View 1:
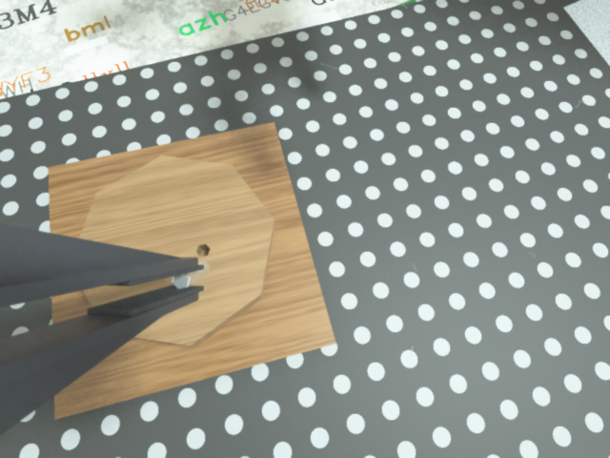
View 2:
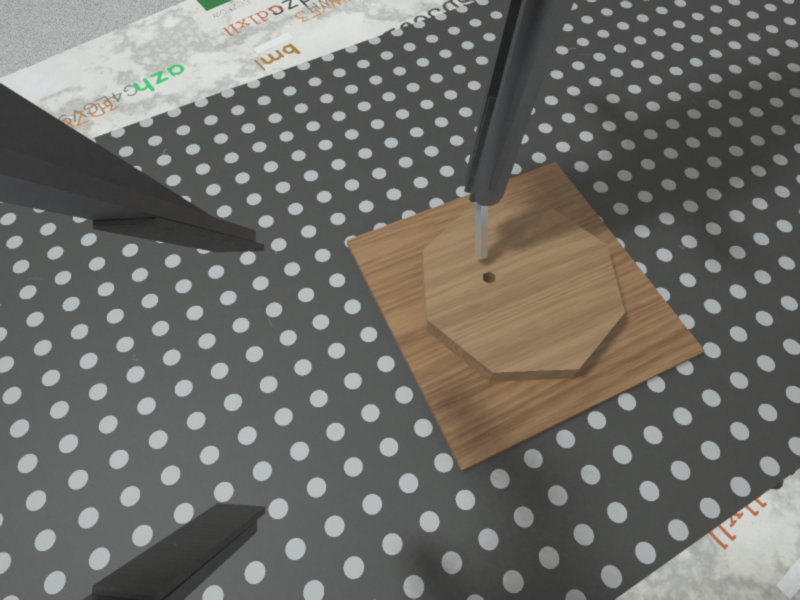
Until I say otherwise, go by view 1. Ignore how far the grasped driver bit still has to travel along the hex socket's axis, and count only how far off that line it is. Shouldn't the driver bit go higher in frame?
Yes
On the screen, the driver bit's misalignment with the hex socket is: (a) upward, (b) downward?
(b) downward
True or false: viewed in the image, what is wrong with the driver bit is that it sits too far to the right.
True
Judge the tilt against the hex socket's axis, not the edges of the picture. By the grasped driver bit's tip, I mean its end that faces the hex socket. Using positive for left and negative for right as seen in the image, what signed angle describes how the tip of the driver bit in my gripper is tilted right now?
2.2°
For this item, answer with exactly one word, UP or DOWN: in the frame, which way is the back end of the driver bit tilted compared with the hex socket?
DOWN
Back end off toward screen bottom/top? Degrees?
Toward screen bottom, 19.6°
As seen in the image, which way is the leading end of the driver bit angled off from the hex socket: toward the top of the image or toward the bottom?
top
